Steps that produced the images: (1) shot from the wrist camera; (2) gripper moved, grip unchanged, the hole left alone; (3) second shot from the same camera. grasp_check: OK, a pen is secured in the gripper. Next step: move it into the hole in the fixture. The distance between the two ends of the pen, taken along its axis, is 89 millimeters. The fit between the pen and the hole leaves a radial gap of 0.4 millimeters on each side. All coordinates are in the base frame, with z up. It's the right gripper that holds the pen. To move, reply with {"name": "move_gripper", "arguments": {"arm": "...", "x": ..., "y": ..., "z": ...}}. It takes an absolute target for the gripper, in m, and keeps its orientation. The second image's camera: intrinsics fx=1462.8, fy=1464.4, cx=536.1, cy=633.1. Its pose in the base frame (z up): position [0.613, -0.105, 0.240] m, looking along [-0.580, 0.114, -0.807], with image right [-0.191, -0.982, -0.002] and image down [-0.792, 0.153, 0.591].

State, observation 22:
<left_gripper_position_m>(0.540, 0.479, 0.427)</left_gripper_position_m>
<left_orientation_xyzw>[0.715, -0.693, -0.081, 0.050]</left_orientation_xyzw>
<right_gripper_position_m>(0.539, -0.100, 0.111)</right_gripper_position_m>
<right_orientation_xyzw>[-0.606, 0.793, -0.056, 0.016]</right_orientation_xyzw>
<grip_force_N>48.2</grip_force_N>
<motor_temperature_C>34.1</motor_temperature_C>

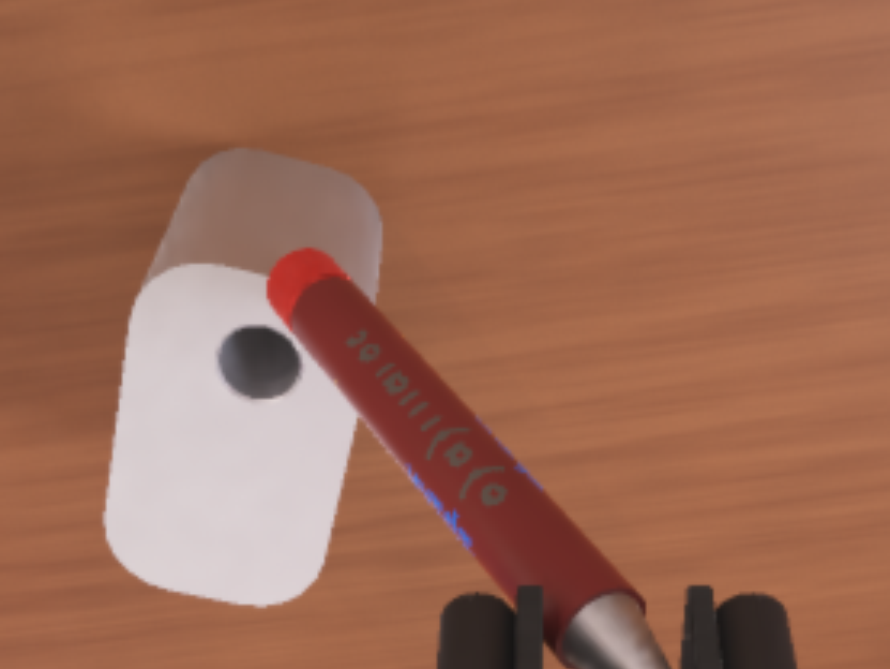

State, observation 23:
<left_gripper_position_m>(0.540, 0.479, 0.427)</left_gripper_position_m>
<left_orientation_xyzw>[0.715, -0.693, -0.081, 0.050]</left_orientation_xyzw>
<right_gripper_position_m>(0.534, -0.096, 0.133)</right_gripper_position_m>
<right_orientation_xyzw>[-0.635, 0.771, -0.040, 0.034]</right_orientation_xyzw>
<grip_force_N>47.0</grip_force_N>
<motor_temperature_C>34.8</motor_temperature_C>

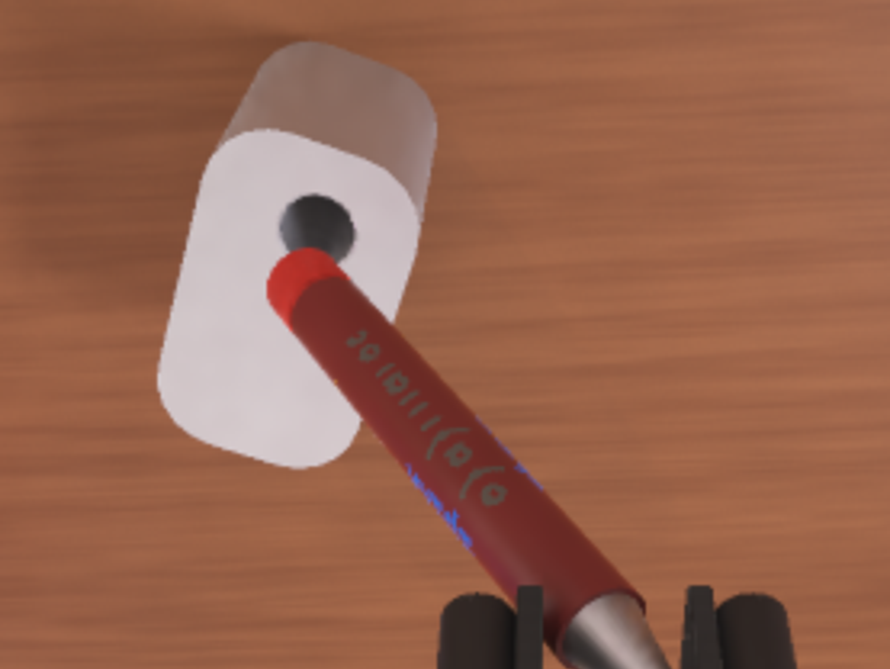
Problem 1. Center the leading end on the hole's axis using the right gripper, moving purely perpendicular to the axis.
{"name": "move_gripper", "arguments": {"arm": "right", "x": 0.530, "y": -0.093, "z": 0.133}}
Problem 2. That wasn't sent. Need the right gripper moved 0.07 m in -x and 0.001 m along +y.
{"name": "move_gripper", "arguments": {"arm": "right", "x": 0.464, "y": -0.095, "z": 0.133}}
